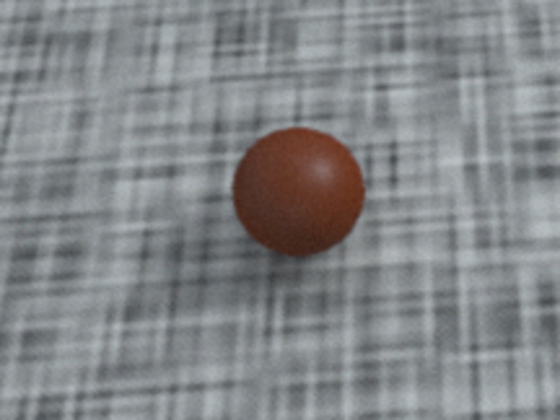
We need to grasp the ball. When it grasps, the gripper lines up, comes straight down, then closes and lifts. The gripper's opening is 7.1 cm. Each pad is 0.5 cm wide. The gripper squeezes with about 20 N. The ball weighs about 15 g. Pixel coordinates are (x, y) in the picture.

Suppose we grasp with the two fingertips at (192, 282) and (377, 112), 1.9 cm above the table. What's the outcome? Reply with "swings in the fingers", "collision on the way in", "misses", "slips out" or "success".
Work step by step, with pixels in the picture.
Way in: clear.
The fingers overlap it by 1.7 cm from their tips.
Width at the pads: 3.5 cm
Once gripped, the pads press on it about 5° from head-on.
Weight: about 15 g
Center of mass: (299, 191), 0.2 cm horizontally from the middle of where it's gripped
The pads can hold that.
Answer: success
